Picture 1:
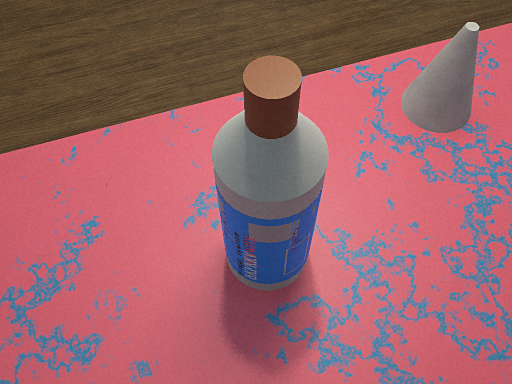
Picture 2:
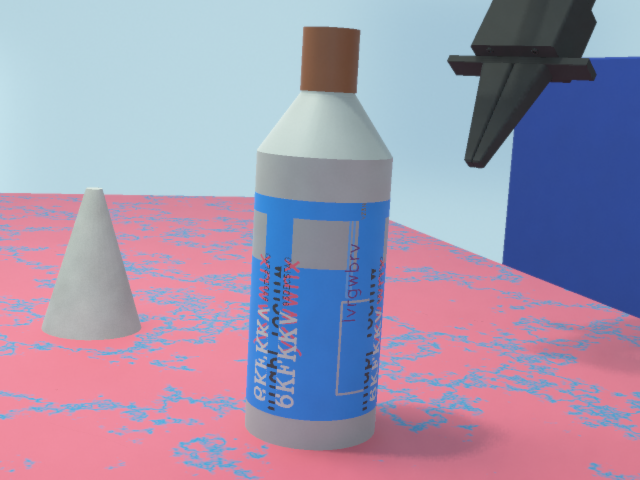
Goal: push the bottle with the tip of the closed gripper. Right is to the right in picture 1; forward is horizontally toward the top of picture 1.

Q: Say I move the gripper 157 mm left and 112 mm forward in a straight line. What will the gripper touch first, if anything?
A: The bottle
